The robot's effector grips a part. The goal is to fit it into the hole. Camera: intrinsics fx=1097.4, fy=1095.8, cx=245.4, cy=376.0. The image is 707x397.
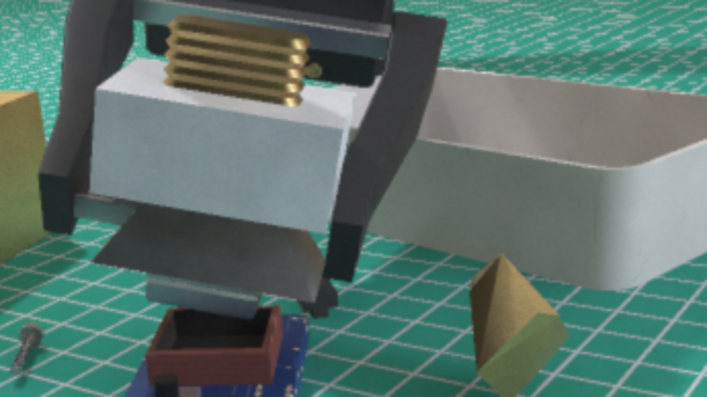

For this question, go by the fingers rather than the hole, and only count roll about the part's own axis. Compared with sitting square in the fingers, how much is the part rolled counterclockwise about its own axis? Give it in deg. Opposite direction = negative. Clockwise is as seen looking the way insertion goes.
-1
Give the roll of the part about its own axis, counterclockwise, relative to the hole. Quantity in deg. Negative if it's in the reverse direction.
-2
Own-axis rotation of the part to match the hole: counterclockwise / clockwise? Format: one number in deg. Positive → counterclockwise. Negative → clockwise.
2
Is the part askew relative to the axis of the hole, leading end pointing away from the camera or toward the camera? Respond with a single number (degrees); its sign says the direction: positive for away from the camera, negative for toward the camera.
3
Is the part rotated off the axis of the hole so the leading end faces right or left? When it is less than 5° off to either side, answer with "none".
left
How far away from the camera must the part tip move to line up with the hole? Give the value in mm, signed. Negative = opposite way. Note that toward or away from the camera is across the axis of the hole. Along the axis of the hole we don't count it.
5.5
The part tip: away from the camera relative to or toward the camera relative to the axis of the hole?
toward
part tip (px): (209, 291)
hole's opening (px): (215, 327)
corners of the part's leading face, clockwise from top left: (170, 264), (266, 281), (251, 319), (148, 301)
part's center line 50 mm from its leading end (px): (232, 94)
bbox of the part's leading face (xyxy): [148, 264, 266, 319]
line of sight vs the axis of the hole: 68°
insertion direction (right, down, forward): [0.07, 0.90, 0.42]
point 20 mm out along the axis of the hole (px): (209, 255)
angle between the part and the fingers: 68°
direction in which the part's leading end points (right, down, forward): [-0.12, 0.88, 0.46]
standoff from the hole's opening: 12.5 mm
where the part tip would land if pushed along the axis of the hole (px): (213, 336)
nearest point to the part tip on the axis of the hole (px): (211, 283)
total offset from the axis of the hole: 5.6 mm
